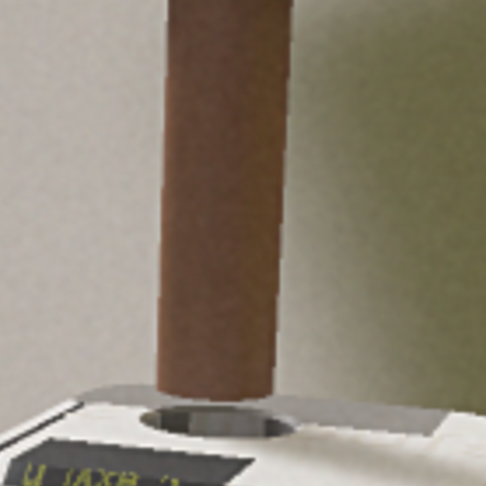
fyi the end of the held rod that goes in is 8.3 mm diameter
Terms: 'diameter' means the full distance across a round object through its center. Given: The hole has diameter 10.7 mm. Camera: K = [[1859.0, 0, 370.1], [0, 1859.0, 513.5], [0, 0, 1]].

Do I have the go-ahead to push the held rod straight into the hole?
Yes. It's lined up and straight, so push it straight in.
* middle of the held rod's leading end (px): [214, 389]
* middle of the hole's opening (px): [220, 421]
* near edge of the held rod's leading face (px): [214, 401]
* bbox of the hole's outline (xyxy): [144, 406, 296, 438]
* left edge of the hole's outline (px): [144, 418]
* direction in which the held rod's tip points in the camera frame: [-0.06, 0.96, 0.26]
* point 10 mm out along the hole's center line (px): [226, 279]
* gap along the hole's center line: 2.2 mm
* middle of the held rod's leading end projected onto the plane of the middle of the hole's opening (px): [213, 420]
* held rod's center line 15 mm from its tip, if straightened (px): [223, 173]
